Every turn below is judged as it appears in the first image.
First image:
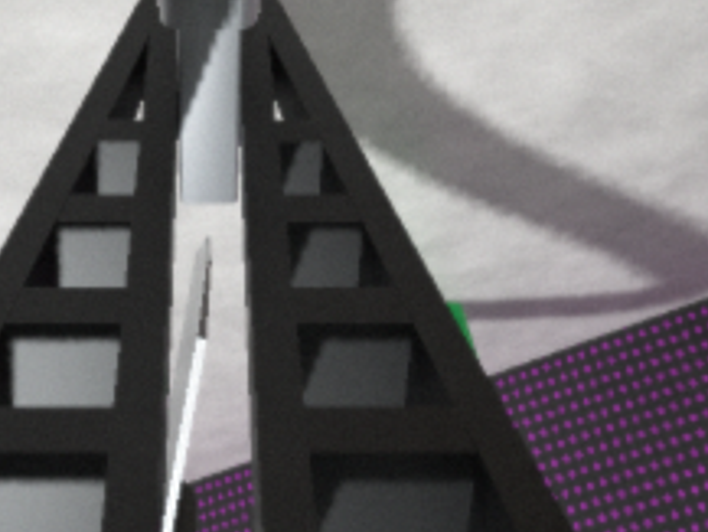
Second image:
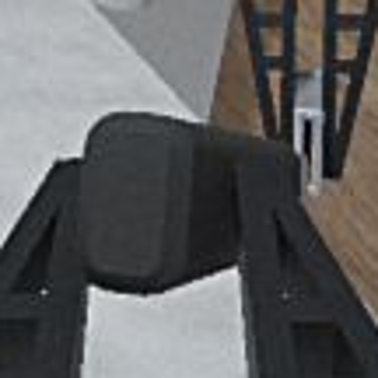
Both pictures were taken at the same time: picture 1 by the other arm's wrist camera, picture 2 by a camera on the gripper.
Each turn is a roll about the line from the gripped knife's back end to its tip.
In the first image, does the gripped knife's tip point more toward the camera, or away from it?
toward
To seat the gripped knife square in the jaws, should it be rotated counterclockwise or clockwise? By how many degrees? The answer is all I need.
clockwise, 4.4°
